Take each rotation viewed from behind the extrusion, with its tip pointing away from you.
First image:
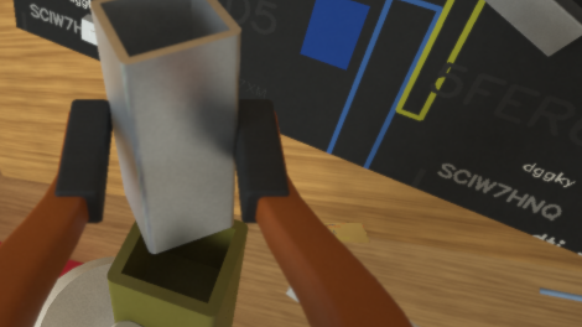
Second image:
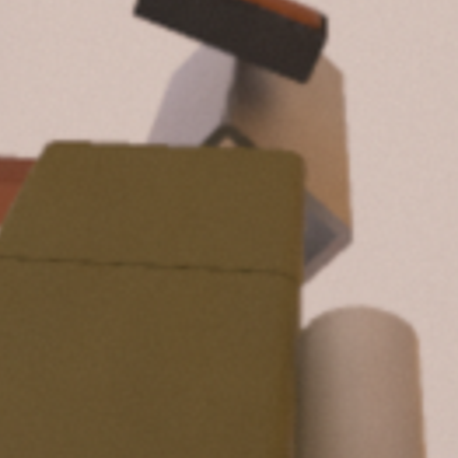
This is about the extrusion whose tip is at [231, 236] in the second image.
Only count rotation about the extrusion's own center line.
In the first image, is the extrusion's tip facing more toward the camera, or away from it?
Away

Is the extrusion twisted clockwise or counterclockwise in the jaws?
Counterclockwise

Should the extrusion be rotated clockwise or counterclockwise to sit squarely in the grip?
Clockwise
